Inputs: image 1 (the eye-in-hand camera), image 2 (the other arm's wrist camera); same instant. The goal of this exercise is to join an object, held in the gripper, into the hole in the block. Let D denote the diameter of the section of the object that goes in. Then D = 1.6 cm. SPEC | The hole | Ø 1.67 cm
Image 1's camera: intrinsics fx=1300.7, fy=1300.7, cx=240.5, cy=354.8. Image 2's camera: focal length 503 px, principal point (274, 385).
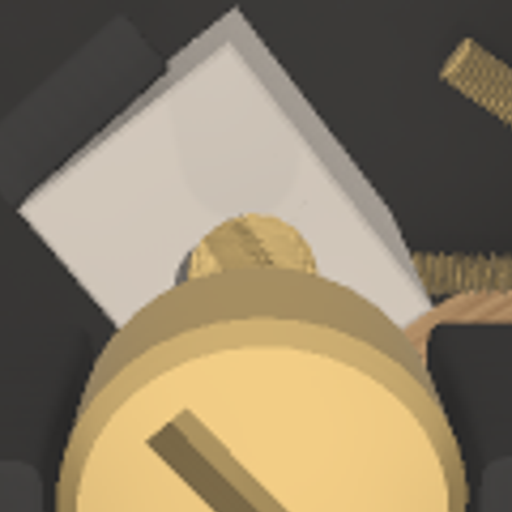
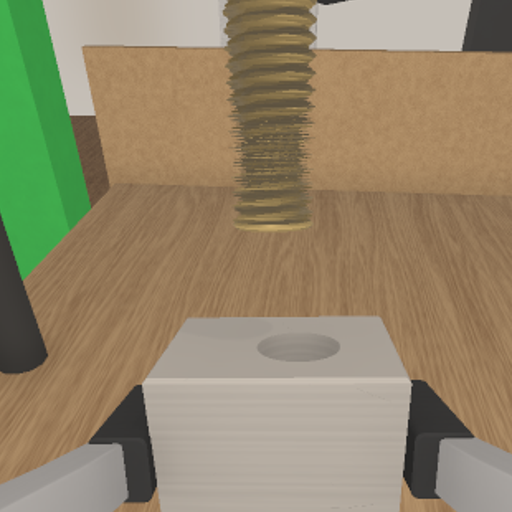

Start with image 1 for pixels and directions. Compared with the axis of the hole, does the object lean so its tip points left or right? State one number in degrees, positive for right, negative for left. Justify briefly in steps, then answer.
Tip at (253, 276)
50 mm back along its center line: (259, 435)
If it were straight, that would be at (252, 435)
The difference has a component of 6.7 px right
At about 11.78 px/mm, that's 6.7 / 11.78 = 0.6 mm
Its back end leans asin(0.6 / 50) = 1° that way, so its tip points left
Answer: -1
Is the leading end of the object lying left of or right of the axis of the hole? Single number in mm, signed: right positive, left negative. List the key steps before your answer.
Tip at (253, 276), hole at (233, 291)
Gap along the axis ≈ 22.0 mm
Pushed straight in, it lands at (253, 233)
Its miss has a component of 18.3 px right
Scale that way ≈ 7.23 px/mm
Offset = 18.3 / 7.23 = 2.5 mm
Answer: 2.5
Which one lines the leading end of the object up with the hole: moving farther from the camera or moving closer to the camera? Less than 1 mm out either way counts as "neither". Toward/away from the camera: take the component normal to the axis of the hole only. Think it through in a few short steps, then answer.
Image 1: tip at (253, 276), hole at (233, 291)
Image 2: tip at (273, 227), hole at (298, 346)
Let g be the gap along the axis, d the offset away from image 1's camera, and s the offset to the right in image 1
s ≈ 2.5 mm
In image 1 it looks -2.0 mm out along the axis: 0.28 g + 0.96 d - 0.02 s = -2.0
In image 2 it looks 23.2 mm out along the axis: 0.94 g - 0.23 d + 0.27 s = 23.2
Solving: g = 21.9 mm, d = -8.4 mm
Answer: farther
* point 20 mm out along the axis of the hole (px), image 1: (230, 336)
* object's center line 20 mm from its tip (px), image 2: (271, 110)
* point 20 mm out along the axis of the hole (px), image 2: (298, 243)
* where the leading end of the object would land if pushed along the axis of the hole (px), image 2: (275, 334)
